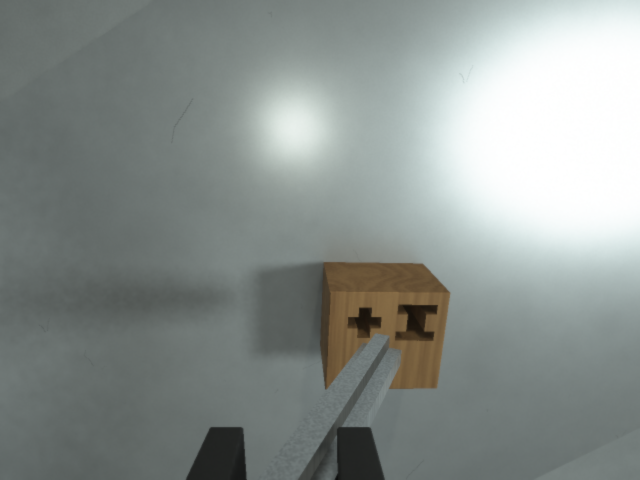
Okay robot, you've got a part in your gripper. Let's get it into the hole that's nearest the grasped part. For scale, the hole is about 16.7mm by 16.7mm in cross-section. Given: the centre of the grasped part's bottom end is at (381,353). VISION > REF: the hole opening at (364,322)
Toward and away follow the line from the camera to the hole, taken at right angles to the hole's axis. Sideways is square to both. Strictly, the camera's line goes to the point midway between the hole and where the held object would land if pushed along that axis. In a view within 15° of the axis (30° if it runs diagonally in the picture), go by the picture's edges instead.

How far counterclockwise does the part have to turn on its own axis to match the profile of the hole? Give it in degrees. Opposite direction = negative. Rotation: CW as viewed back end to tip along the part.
-2
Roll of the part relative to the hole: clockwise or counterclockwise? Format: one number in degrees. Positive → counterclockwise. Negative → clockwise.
2
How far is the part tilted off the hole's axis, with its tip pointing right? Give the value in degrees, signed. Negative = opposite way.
23
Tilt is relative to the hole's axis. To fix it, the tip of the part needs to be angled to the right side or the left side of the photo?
It needs to be angled to the left side.
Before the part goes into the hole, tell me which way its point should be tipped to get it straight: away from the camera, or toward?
Toward
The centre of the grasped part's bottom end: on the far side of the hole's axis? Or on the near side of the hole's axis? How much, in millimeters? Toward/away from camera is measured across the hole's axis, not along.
near side, 2.2 mm
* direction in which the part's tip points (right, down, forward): [0.40, -0.14, 0.91]
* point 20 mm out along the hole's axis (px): (372,344)
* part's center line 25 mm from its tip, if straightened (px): (396,392)
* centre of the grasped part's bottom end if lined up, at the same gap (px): (377,359)
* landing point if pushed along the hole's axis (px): (367,317)
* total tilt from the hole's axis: 28°
